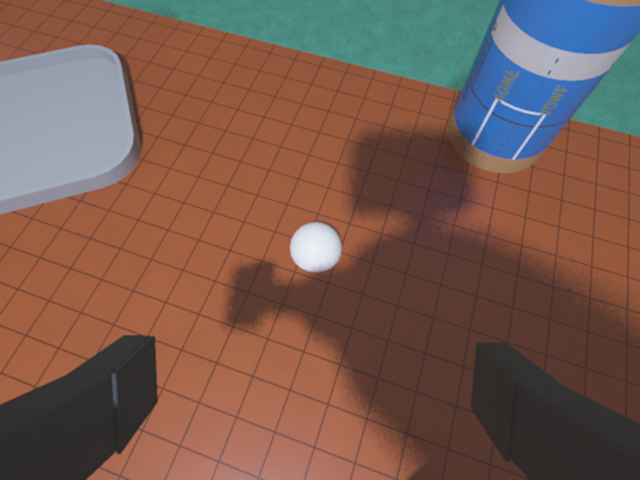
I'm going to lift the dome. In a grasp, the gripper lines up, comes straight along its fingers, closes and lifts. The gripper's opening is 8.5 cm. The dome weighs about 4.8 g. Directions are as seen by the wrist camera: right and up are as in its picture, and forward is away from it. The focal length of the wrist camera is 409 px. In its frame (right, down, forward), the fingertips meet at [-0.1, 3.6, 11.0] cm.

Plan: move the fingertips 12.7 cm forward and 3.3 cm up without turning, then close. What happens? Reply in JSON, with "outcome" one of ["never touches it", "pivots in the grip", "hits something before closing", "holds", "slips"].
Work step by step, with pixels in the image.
Open fingertips: [244, 243] and [391, 246]
Their height above the table: 1.1 cm
Way in: clear.
The fingers overlap it by 0.5 cm from their tips.
They meet a corner or a slope.
That's too steep for friction to hold.
Answer: {"outcome": "slips"}
